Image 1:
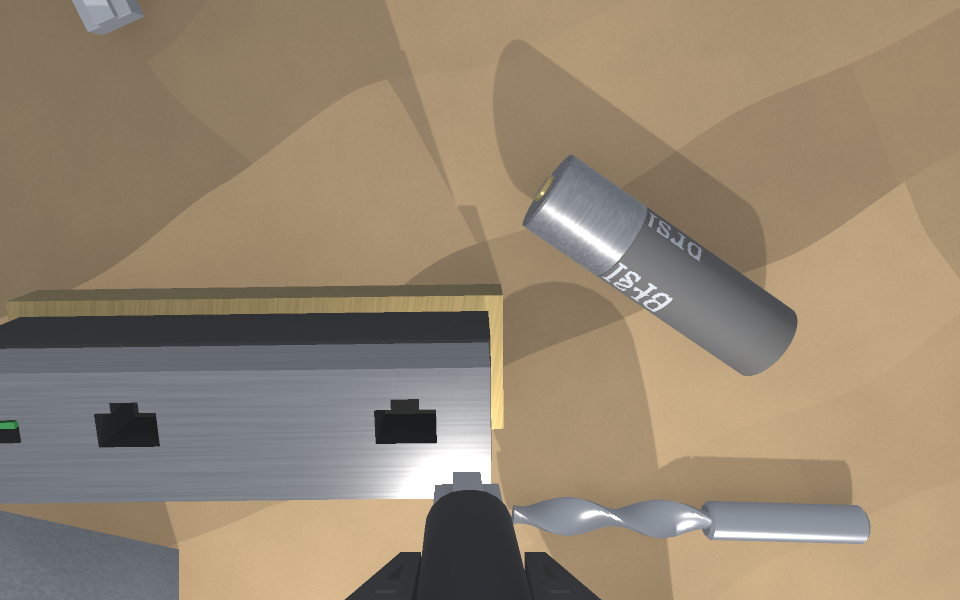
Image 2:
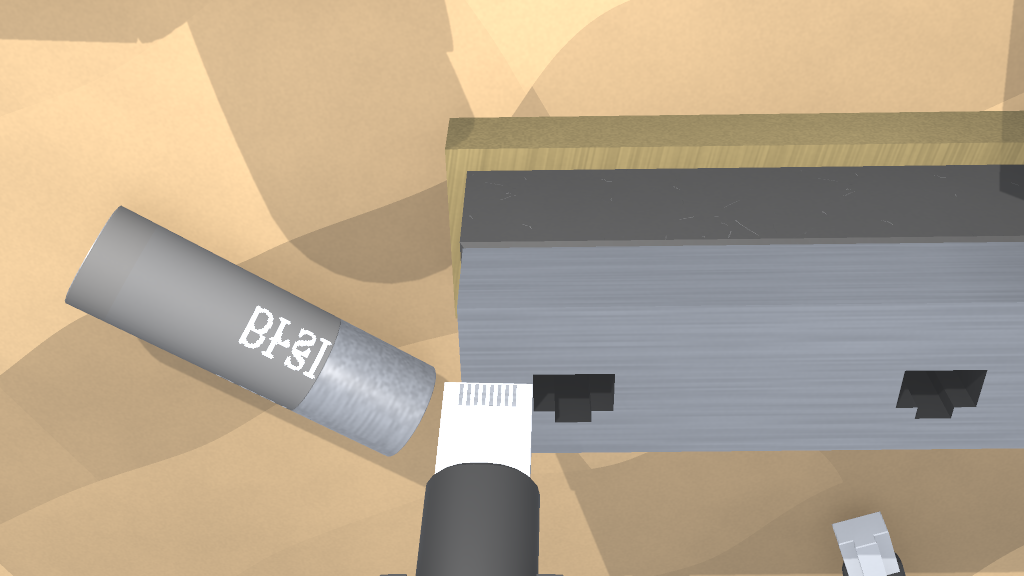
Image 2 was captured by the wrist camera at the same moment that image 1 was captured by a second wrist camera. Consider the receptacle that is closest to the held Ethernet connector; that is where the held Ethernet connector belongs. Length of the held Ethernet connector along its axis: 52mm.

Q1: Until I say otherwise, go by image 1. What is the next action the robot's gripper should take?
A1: Swing the held Ethernet connector's rear end 12 degrees further from the camera, pivoting on its tip. Move the held Ethernet connector 13.1 mm to the left and 7.8 mm nearer to the camera. Then push it straight in.
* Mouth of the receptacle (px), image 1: (405, 426)
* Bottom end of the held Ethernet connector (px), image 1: (466, 501)
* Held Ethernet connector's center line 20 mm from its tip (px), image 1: (469, 543)
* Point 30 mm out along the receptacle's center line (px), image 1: (387, 506)
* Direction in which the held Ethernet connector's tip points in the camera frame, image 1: [-0.03, -0.03, 1.00]
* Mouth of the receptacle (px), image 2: (573, 392)
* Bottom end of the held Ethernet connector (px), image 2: (489, 397)
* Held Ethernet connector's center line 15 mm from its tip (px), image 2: (482, 492)
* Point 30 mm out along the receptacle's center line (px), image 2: (583, 546)
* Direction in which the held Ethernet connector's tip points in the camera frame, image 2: [0.03, -0.71, 0.70]
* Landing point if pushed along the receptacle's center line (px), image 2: (491, 343)
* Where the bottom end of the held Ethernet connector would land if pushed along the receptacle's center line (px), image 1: (467, 470)
